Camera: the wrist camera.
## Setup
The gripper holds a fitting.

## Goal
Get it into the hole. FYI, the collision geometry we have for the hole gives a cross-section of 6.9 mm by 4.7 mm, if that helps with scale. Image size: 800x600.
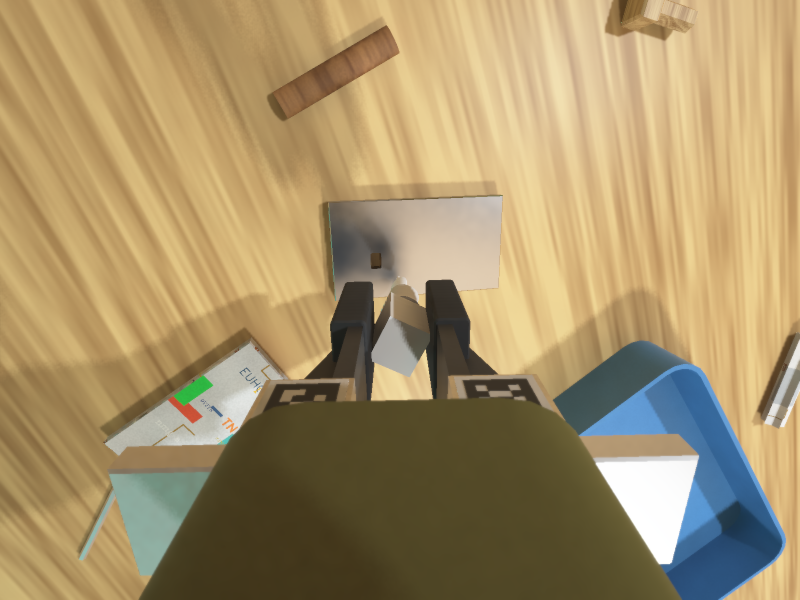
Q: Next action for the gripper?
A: Tilt the fitting's tail end 10 degrees right and 2 degrees up in the image, pivoting on its tip. Twist it 27 degrees counterclockwise, as seen from its tail end. Shift the fitting 8.8 mm left and 8.5 mm up in the image. Then slide it straight in.
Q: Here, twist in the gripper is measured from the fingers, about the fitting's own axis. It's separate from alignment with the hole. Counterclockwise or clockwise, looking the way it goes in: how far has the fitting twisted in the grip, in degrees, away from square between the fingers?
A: clockwise, 27 degrees
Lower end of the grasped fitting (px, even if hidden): x=398, y=282
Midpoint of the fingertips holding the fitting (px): x=400, y=317
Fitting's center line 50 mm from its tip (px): x=399, y=330
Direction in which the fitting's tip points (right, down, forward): [-0.01, -0.34, 0.94]
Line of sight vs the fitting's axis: 17 degrees
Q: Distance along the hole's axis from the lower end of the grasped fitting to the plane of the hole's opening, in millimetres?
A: Unclear from nearly end-on: about 0 to 9 mm. A side view would settle it.
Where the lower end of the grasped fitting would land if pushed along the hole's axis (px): x=396, y=279
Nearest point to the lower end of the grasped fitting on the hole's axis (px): x=378, y=264
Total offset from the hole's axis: 12.2 mm
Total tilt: 10 degrees
